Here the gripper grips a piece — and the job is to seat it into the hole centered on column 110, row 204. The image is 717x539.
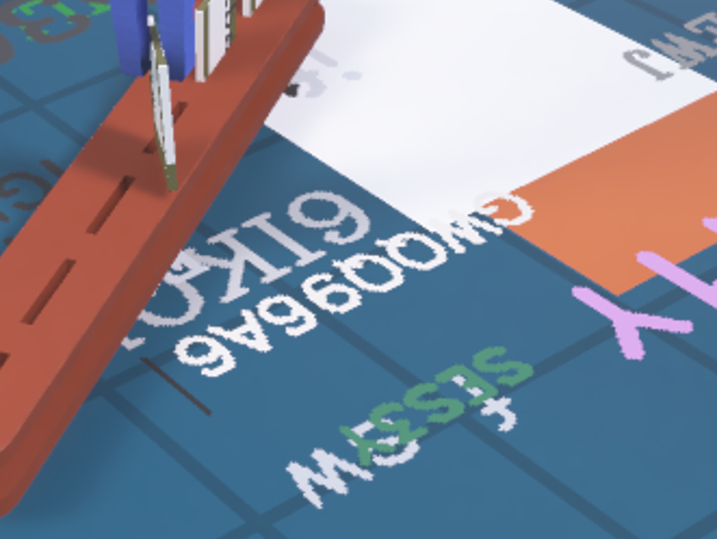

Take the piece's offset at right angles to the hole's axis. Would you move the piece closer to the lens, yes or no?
Yes
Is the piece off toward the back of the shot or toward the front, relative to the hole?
Toward the back
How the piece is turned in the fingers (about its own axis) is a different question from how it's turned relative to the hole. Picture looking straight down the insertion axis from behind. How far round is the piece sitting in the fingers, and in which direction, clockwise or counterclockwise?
30° counterclockwise
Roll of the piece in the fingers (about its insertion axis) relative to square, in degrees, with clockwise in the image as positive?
-30°
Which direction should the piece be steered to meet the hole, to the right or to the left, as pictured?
It should be steered to the left.
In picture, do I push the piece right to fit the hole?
No
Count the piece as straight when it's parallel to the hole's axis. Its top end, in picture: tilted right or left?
left
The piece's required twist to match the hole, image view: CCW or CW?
CW
